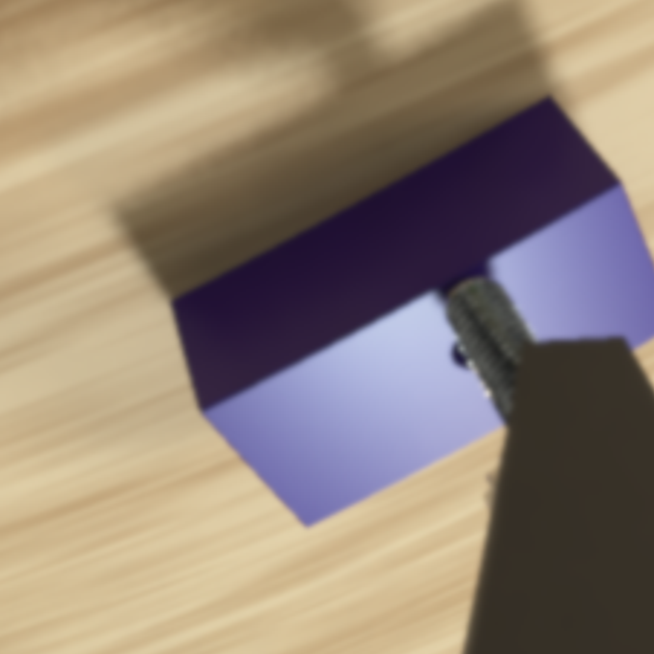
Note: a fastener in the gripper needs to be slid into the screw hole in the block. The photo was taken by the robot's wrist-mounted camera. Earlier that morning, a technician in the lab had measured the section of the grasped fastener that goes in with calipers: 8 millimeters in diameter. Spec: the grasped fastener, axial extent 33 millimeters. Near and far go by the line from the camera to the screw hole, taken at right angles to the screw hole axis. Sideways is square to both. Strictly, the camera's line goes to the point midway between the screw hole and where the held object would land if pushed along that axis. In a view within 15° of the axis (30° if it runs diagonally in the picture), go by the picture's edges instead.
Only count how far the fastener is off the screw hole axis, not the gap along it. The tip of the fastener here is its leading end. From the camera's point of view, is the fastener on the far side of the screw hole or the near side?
The near side

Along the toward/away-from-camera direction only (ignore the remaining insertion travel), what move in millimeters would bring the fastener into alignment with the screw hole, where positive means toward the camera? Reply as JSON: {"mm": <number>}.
{"mm": -9.2}

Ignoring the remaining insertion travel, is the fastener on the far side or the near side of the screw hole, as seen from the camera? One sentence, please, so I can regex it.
It is on the near side.
